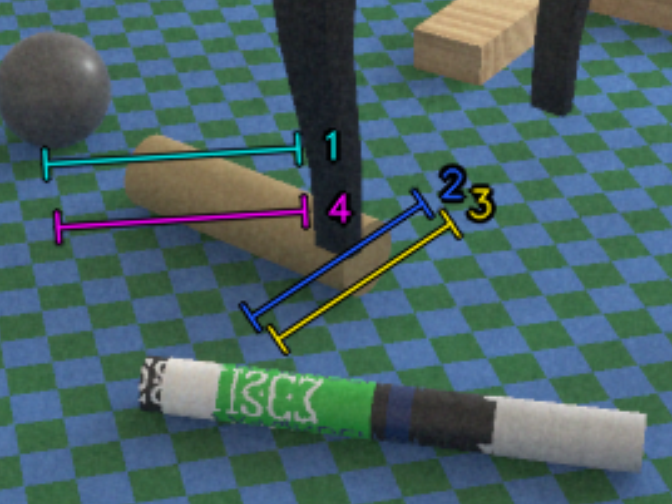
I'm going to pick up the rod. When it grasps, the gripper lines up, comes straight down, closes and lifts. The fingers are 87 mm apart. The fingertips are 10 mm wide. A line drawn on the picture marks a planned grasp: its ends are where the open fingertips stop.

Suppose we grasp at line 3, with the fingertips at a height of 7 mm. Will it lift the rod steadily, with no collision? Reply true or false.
true
